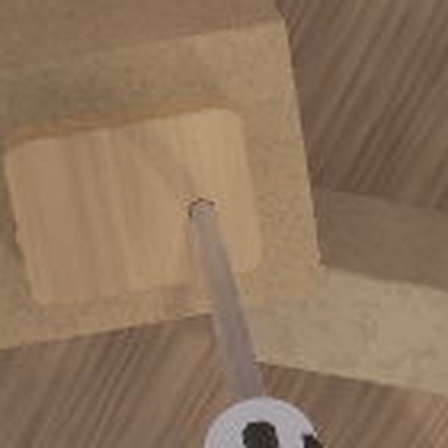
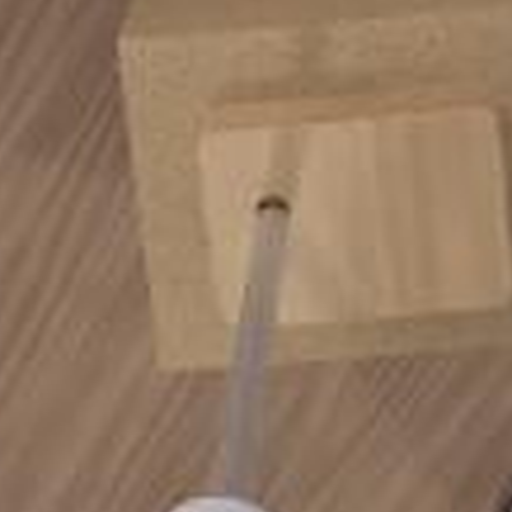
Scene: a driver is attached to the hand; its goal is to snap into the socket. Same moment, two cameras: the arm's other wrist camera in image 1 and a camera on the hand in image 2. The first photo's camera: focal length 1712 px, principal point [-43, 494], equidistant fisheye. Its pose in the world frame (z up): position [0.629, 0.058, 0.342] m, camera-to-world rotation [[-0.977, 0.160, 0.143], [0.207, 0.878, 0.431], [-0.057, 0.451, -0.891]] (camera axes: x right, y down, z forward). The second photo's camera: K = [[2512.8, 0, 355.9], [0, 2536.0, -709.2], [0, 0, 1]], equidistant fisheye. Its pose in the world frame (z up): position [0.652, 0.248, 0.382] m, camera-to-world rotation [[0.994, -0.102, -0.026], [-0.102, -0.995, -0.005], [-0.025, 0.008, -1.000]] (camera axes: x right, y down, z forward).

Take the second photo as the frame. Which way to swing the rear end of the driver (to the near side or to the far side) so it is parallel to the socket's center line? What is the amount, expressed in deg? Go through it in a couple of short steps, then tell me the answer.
If it were straight, the driver would be seen about 22° from end-on
It's seen about 22° from end-on
Its rear end leans 22 - 22 = 0°
=> 0°
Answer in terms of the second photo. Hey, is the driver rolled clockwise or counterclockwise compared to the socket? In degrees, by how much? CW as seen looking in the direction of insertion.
Unclear from this view: somewhere between 19° clockwise and 10° counterclockwise. A closer look or another angle would help.
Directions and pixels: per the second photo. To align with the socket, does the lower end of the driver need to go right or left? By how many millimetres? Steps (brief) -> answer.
Leading end at [273, 221], socket at [273, 211]
Gap along the axis ≈ 1.7 mm
Pushed straight in, it lands at [274, 216]
Its miss has a component of 1.6 px right
Scale that way ≈ 8.26 px/mm
Offset = 1.6 / 8.26 = 0.2 mm
=> Left, 0.2 mm
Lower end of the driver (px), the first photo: [201, 212]
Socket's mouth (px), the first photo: [201, 212]
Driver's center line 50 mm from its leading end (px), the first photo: [232, 333]
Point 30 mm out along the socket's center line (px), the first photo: [218, 278]
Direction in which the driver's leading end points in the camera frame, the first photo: [0.06, -0.45, 0.89]
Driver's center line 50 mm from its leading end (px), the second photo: [245, 396]
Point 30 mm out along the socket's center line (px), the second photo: [257, 308]
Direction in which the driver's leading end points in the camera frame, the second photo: [0.03, -0.01, 1.00]
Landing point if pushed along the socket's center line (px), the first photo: [201, 209]
